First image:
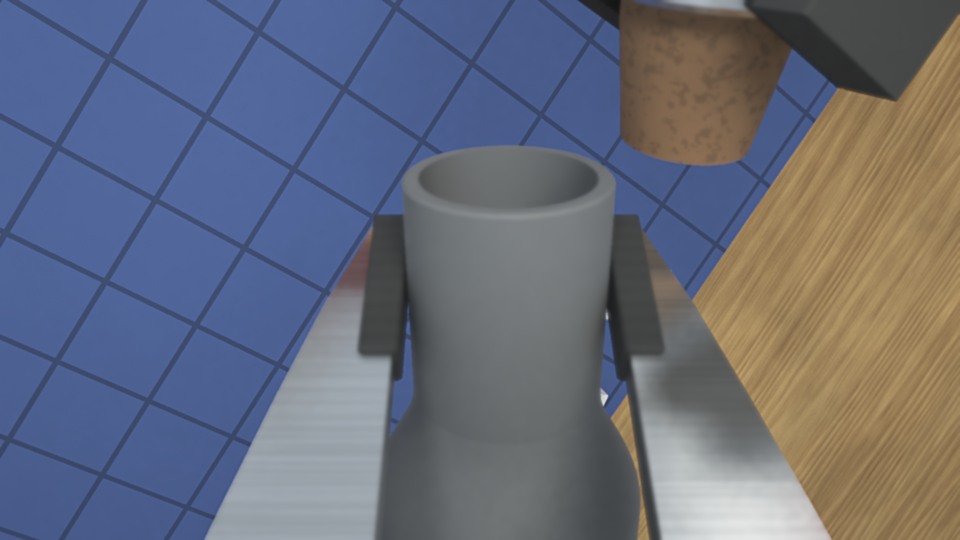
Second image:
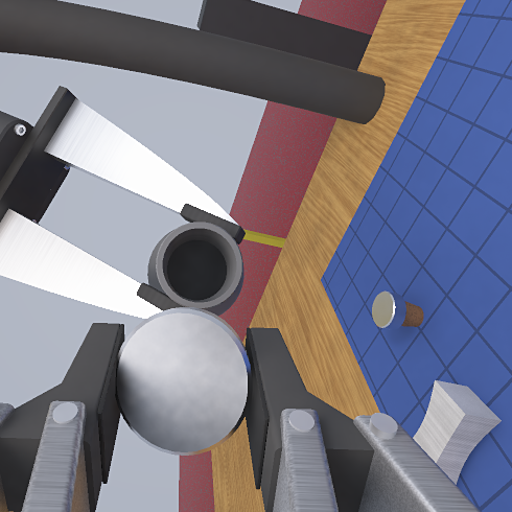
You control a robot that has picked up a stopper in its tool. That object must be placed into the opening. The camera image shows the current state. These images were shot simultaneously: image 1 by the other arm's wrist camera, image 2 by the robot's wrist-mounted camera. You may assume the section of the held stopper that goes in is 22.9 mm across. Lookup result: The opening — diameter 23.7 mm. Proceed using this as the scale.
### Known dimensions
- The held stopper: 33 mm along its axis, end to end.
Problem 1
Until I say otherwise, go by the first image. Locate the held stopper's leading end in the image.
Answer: (683, 139)
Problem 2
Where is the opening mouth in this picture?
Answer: (508, 175)
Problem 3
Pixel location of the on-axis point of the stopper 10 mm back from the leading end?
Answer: (697, 71)
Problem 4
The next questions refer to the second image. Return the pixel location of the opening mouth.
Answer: (199, 264)
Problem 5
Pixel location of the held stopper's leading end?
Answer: (194, 358)
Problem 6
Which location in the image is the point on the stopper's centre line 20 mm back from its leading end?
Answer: (187, 370)
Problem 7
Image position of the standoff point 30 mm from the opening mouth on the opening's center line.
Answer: (203, 257)
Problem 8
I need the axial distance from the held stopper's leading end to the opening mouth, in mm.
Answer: 1
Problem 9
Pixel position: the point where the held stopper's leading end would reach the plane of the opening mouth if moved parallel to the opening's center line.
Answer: (194, 357)
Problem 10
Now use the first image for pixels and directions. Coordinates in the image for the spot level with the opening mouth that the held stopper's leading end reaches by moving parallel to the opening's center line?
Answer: (682, 147)
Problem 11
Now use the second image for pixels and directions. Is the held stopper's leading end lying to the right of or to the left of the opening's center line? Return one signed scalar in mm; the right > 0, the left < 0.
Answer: -2
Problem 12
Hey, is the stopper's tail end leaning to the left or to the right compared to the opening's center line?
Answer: Left
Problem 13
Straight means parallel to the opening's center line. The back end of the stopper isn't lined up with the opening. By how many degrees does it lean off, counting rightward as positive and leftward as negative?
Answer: -6.4°
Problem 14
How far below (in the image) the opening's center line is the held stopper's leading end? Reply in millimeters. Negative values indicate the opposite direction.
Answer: 28
